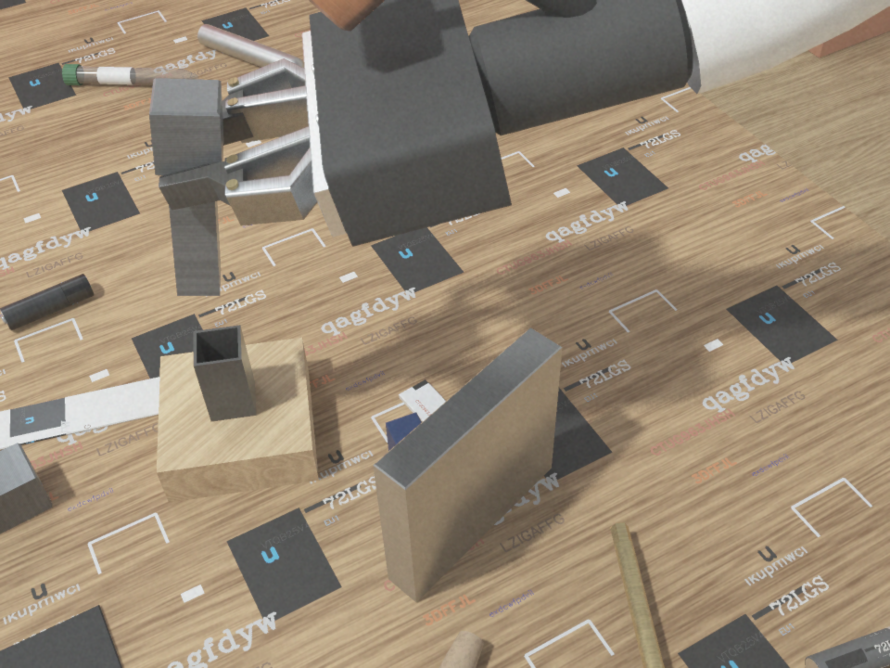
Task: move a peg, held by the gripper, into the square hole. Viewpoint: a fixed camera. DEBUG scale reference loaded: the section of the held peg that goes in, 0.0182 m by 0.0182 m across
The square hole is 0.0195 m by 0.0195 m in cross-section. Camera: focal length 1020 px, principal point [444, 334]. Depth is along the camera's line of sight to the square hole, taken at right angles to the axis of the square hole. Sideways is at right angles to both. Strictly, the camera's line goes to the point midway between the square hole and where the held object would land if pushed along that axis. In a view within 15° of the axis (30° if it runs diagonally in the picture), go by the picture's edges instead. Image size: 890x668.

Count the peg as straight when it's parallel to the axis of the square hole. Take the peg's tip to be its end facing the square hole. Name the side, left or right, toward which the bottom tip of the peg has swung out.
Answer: left
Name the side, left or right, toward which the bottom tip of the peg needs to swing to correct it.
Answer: right
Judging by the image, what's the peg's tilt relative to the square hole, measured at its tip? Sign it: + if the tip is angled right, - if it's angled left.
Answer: -9°
